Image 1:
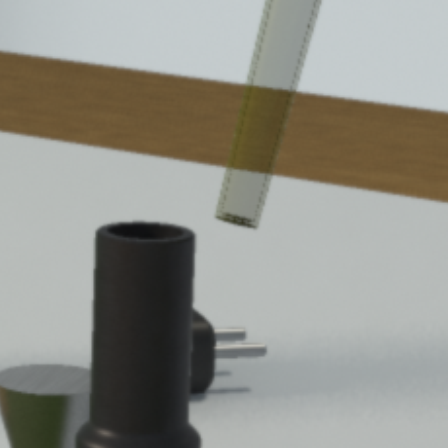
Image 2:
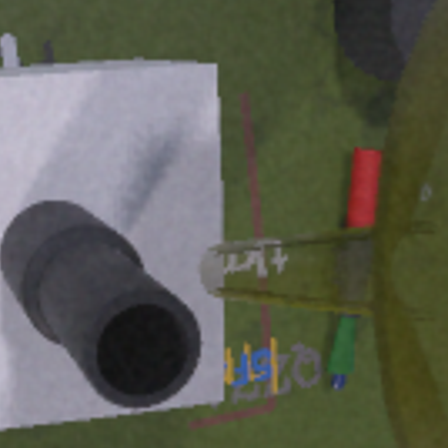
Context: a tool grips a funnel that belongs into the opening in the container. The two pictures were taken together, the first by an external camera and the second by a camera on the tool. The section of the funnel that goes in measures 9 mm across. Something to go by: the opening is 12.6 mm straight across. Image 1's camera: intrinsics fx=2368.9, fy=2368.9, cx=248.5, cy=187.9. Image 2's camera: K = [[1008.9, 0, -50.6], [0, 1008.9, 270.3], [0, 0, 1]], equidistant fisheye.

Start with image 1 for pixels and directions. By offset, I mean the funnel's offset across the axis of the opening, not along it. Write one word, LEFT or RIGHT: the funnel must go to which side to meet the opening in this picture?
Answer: LEFT

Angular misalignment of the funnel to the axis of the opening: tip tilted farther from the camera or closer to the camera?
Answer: closer

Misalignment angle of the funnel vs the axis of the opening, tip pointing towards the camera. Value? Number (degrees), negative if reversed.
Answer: 5

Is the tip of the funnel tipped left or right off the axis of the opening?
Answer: left

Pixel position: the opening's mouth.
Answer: (145, 231)

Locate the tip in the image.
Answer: (236, 222)

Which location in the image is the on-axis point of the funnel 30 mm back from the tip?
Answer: (282, 43)

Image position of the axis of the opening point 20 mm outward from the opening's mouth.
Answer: (149, 110)

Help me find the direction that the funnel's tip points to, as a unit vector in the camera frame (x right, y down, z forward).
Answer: [-0.25, 0.96, 0.10]

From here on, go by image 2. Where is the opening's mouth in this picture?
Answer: (143, 350)

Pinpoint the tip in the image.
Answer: (224, 270)

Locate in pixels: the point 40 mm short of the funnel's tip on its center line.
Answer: (399, 270)

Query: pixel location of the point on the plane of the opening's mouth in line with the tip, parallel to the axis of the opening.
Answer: (218, 266)

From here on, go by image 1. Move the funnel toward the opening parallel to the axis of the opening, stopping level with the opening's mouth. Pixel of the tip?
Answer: (235, 236)
